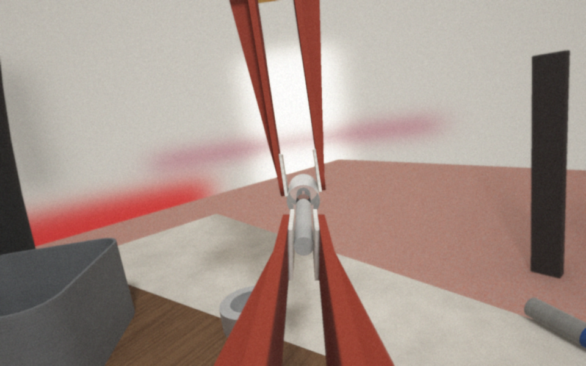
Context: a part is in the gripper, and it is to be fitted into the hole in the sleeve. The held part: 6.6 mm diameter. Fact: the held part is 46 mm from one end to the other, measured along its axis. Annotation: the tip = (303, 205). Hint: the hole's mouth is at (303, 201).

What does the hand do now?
It's lined up and straight, so guide it straight in.
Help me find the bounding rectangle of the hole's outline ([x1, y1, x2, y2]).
[296, 194, 310, 208]
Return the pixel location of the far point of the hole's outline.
(303, 208)
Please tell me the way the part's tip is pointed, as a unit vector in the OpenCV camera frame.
[0.03, -0.23, 0.97]
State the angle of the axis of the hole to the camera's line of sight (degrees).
16 deg
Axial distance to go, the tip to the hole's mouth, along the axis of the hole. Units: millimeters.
7.4 mm
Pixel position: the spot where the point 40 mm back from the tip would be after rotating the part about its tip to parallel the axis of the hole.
(303, 239)
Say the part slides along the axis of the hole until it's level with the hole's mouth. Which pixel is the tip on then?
(303, 201)
